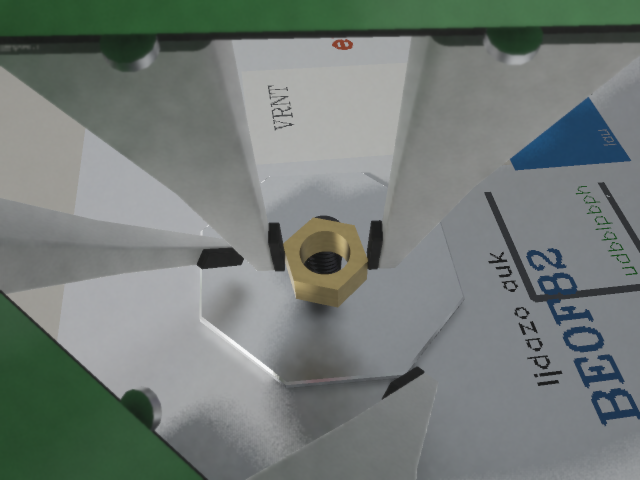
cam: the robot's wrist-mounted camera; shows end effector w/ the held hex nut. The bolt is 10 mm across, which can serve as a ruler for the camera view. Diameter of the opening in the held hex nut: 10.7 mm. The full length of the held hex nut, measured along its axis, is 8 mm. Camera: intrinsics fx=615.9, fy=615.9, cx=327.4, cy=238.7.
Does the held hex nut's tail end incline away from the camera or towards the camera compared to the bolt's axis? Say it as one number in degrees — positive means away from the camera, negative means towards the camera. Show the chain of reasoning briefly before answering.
Bottom at [325, 271]
10 mm back along its center line: [324, 248]
If it were straight, that would be at [328, 243]
The difference has a component of 4.9 px towards the camera
At about 3.75 px/mm, that's 4.9 / 3.75 = 1.3 mm
Its tail end leans asin(1.3 / 10) = 7° that way, so its bottom points away from the camera
So: -7
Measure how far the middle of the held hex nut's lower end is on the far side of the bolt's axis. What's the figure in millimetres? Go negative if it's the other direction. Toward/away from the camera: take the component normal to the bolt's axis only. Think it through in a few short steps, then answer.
Bottom at [325, 271], bolt at [324, 229]
Gap along the axis ≈ 2.4 mm
Pushed straight on, it lands at [325, 278]
Its miss has a component of 48.2 px towards the camera
Scale that way ≈ 3.4 px/mm
Offset = 48.2 / 3.4 = 14.2 mm
So: -14.2
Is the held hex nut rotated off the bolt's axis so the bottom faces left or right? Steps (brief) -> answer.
Bottom at [325, 271]
10 mm back along its center line: [324, 248]
If it were straight, that would be at [328, 243]
The difference has a component of 2.8 px left
At about 4.8 px/mm, that's 2.8 / 4.8 = 0.6 mm
Its tail end leans asin(0.6 / 10) = 3° that way, so its bottom points right
So: right
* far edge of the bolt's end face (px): [325, 214]
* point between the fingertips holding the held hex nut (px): [326, 261]
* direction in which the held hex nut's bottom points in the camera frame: [0.02, 0.53, 0.85]
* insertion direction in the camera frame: [-0.05, 0.63, 0.77]
